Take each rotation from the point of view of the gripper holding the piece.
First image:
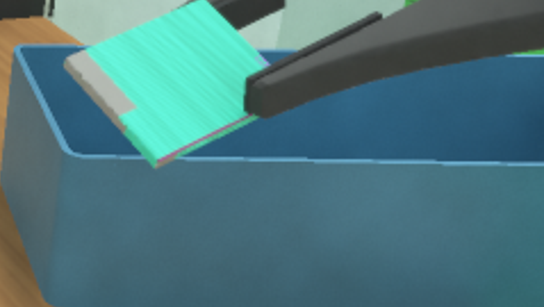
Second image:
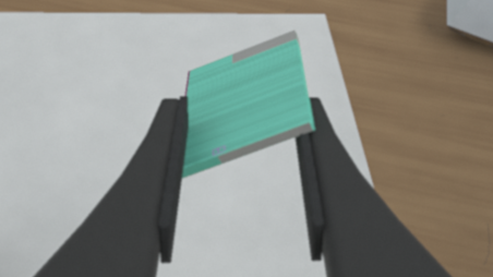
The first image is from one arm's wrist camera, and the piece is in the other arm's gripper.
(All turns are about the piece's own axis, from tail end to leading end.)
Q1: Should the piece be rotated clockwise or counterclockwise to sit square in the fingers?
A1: clockwise
